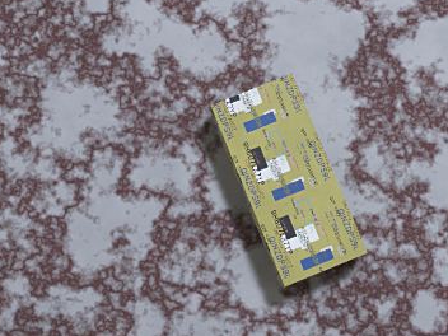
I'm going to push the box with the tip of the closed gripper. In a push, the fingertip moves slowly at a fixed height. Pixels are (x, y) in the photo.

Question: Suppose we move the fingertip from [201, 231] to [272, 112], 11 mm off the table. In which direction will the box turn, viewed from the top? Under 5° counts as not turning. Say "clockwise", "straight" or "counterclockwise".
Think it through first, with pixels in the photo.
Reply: In the photo, it goes mostly up.
The center of mass is at [286, 181].
The push's line passes left of the center of mass.
Pushing up, left of the center of mass, turns it clockwise.
Answer: clockwise
